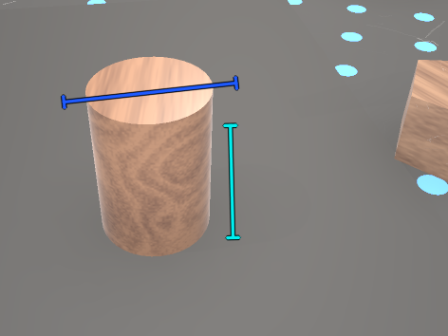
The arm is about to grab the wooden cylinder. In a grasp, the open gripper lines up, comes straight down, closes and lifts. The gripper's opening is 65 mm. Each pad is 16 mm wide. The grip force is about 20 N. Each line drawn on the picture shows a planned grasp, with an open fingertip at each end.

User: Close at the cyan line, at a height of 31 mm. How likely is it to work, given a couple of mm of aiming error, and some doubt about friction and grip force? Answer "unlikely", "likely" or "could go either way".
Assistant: unlikely
